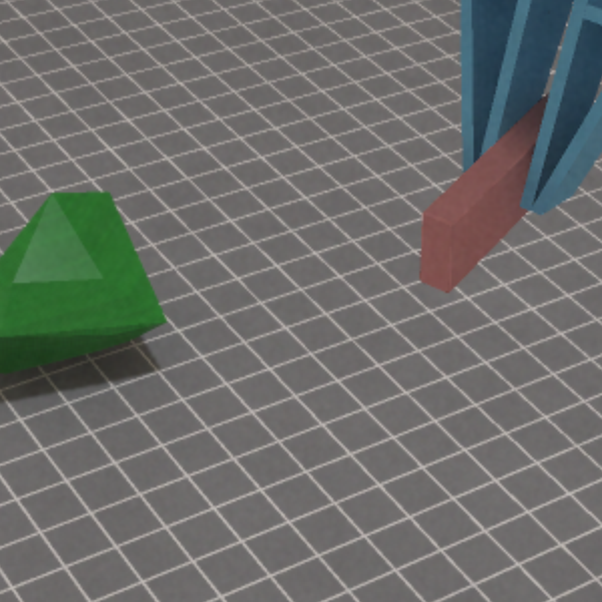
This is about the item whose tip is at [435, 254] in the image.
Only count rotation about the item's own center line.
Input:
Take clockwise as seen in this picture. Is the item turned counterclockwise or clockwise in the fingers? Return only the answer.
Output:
counterclockwise
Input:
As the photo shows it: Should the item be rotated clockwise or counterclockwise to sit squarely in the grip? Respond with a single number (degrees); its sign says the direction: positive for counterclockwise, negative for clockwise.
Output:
-3
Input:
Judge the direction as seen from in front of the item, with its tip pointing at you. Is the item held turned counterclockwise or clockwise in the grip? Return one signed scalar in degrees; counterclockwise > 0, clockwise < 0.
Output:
3
